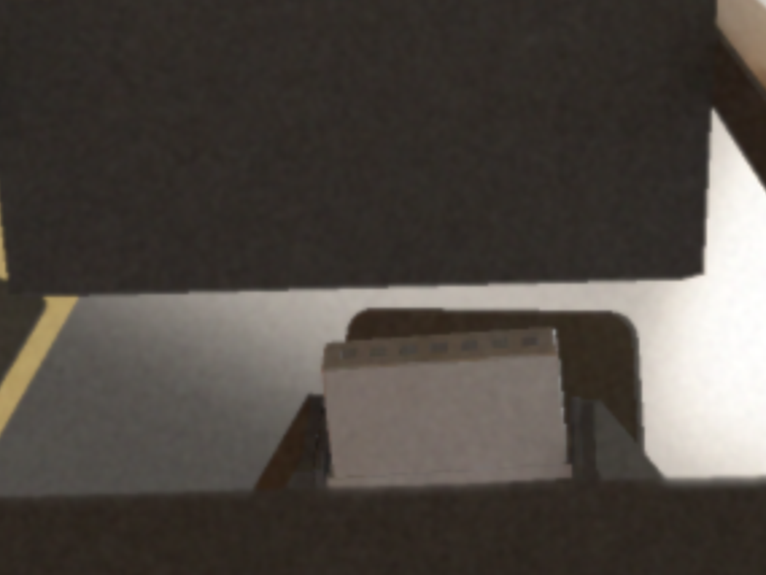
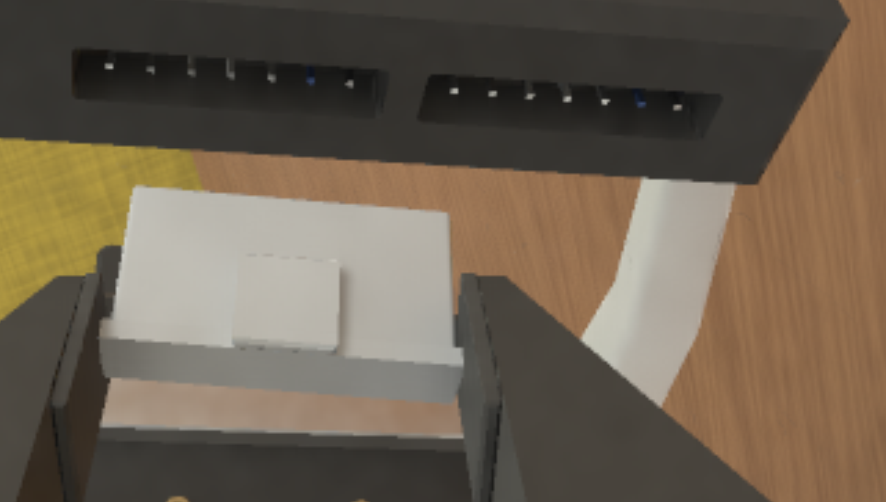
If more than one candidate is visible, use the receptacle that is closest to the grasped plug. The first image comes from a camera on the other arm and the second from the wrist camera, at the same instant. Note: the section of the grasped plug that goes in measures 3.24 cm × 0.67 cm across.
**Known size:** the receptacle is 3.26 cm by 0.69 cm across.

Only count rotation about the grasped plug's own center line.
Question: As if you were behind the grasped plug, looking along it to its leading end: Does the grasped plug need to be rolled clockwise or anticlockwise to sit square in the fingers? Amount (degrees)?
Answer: anticlockwise, 5°
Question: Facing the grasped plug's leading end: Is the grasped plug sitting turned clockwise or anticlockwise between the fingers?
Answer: anticlockwise
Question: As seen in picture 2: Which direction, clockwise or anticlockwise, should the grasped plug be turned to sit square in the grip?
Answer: anticlockwise
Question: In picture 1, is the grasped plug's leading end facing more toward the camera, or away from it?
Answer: toward
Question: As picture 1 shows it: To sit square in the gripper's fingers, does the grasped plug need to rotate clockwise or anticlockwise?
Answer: clockwise
